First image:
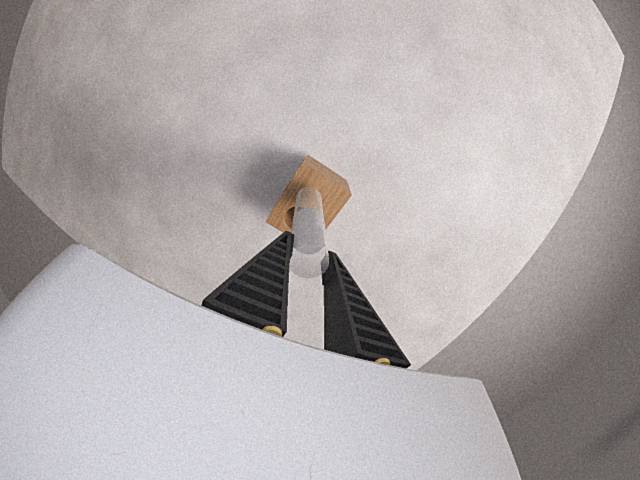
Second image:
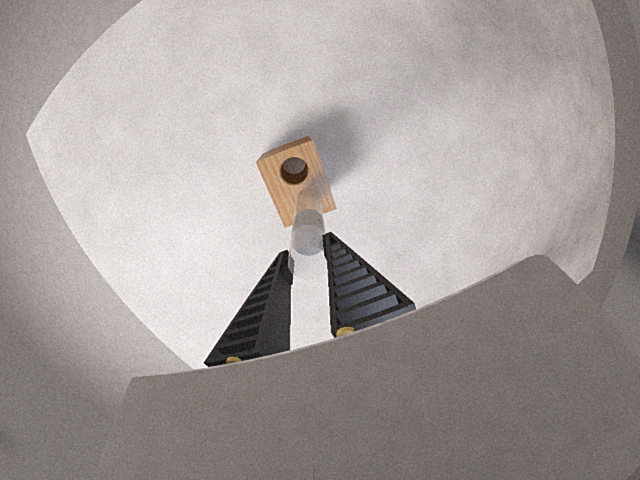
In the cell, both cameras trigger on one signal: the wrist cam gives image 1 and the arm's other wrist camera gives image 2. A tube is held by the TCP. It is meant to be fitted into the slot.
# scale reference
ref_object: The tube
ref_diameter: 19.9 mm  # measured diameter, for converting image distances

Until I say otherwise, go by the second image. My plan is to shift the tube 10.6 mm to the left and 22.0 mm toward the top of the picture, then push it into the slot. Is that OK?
No. Swing the tube's back end 4 degrees to the right, pivoting on its tip. Then make that move, and push it straight in.
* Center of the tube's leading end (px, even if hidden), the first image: [308, 198]
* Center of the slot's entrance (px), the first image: [297, 219]
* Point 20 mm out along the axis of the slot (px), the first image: [294, 228]
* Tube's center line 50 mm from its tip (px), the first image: [308, 225]
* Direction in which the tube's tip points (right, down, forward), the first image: [-0.04, -0.49, 0.87]
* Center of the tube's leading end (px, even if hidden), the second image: [308, 199]
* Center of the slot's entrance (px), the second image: [294, 170]
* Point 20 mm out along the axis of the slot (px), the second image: [294, 176]
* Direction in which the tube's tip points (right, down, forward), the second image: [-0.04, -0.49, 0.87]
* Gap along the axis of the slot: 9.0 mm
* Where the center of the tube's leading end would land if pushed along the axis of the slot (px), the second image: [308, 196]
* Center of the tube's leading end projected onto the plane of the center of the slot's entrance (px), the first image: [309, 195]
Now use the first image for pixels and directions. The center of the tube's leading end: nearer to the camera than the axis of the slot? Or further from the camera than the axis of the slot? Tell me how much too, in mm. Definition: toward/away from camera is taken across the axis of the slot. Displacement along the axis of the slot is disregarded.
Nearer, 23.9 mm
